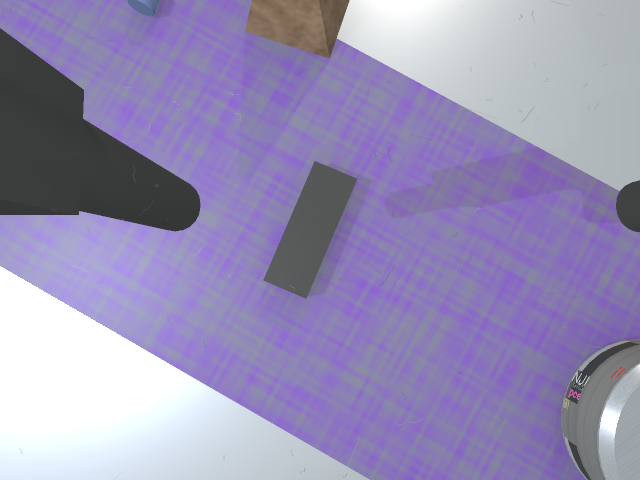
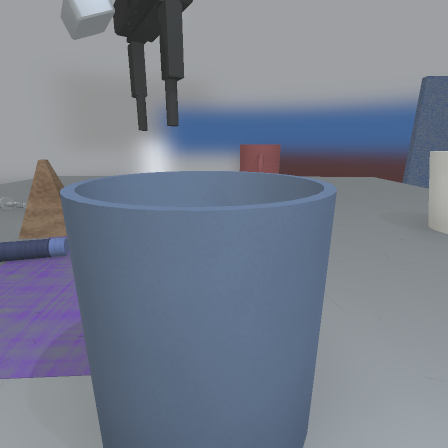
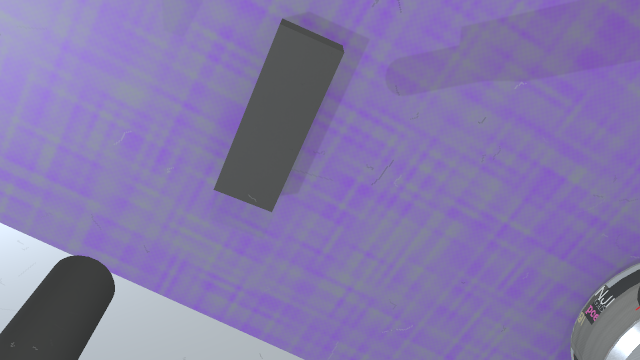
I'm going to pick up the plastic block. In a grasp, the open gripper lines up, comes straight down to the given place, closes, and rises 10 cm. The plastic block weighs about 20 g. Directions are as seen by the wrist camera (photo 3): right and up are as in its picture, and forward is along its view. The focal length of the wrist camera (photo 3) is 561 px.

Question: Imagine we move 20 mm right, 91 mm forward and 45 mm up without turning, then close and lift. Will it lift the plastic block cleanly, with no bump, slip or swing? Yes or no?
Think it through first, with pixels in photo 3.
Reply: Open fingertips: [259, 112] and [550, 116]
Their height above the table: 10 mm
Way in: a finger hits the plastic block at [242, 131].
Answer: No

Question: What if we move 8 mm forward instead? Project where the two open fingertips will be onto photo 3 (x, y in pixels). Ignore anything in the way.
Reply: [128, 275] and [617, 281]
